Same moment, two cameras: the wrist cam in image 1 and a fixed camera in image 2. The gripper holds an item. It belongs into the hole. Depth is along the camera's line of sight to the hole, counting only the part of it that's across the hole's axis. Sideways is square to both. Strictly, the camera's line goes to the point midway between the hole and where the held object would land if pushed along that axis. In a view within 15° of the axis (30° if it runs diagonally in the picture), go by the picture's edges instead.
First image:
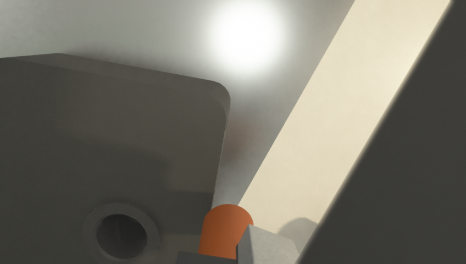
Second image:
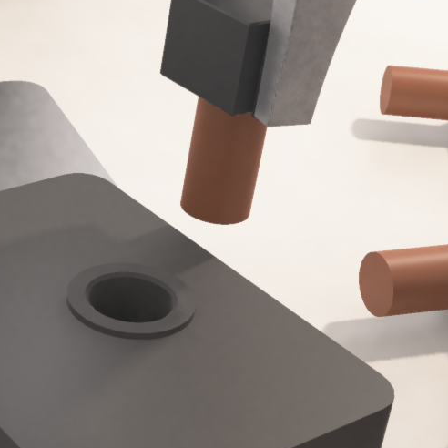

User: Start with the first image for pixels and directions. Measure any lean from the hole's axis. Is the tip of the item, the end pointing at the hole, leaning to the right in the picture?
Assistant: No
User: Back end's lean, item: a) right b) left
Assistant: a
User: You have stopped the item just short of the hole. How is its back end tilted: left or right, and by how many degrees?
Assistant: Right, 2.1°
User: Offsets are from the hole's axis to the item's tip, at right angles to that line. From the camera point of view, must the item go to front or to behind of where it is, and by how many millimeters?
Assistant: To behind, 25.3 mm
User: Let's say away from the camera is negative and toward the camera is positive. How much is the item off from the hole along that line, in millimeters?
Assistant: +25.3 mm
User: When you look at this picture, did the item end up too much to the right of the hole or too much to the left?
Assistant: right
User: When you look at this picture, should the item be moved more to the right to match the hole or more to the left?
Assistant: left
